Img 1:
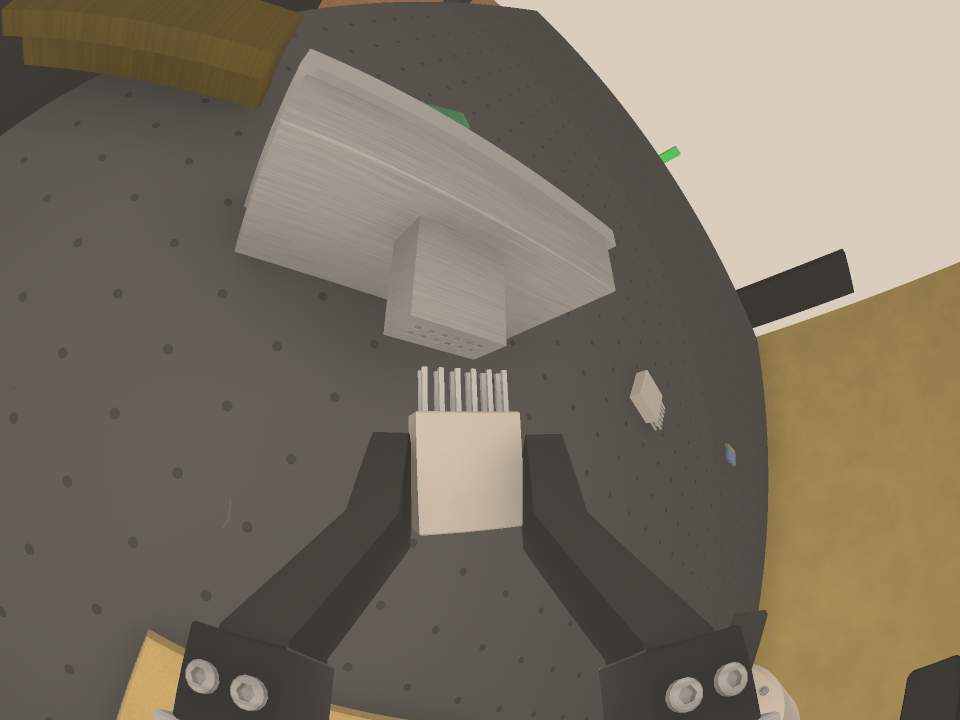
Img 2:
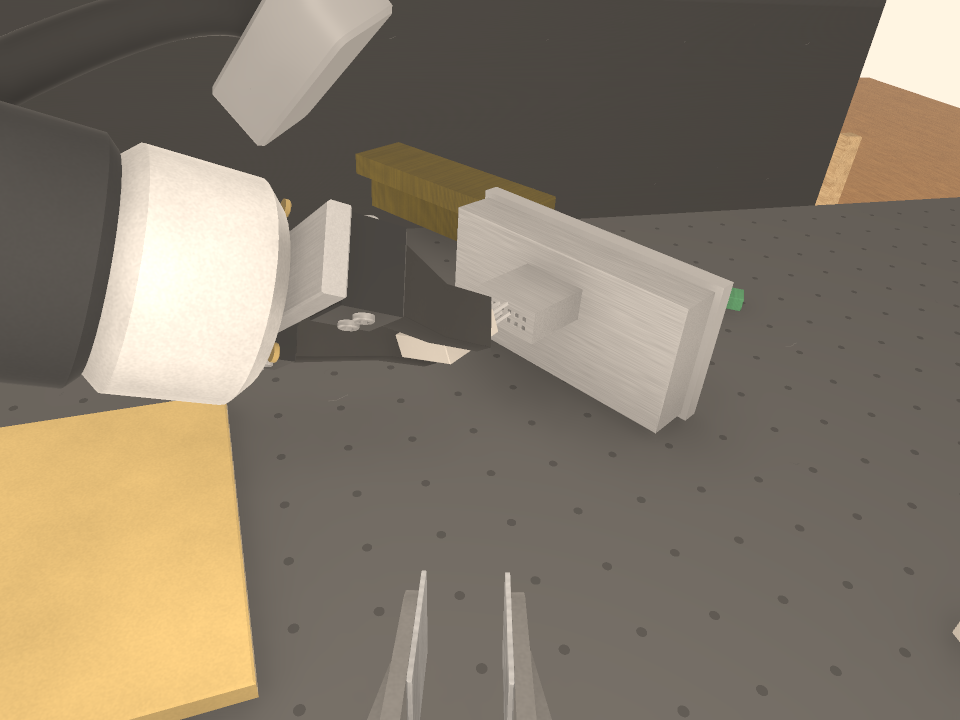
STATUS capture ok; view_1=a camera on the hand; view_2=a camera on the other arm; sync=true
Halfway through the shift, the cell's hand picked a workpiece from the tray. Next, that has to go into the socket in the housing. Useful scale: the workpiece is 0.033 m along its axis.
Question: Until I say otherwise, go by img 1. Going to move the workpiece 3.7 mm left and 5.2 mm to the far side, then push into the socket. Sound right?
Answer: Not yet. Tilt the workpiece's back end 2 degrees left and 5 degrees to the near side, pivoting on its tip. Turn it 19 degrees clockwise, as seen from its back end. Then make that move, and slide it straight in.
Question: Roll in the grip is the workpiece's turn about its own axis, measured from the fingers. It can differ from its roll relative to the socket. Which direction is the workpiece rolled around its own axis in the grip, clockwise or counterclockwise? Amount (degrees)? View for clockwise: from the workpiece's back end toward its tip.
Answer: 18 degrees clockwise
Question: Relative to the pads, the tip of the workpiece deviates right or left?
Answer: Left
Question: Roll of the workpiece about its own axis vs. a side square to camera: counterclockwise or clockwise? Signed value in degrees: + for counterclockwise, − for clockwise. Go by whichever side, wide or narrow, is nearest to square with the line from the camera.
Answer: -18
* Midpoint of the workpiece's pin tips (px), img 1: x=462, y=370
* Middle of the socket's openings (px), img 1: x=446, y=340
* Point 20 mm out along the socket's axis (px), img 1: x=444, y=424
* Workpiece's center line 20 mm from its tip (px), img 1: x=465, y=465
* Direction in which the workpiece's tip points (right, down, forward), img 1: [-0.04, -0.97, 0.25]
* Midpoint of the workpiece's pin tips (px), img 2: x=488, y=306
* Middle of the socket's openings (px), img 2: x=504, y=314
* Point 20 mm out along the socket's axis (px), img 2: x=465, y=333
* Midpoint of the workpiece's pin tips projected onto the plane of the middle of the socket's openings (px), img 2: x=506, y=298
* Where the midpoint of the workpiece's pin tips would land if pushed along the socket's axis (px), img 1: x=463, y=331
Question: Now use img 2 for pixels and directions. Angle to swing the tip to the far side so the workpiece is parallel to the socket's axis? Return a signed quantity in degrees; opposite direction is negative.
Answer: -2
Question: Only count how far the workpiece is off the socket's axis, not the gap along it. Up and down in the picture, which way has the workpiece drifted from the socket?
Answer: Up
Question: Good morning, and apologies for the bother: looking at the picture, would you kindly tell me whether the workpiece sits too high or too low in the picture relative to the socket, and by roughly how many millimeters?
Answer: Too high, by 4.8 mm
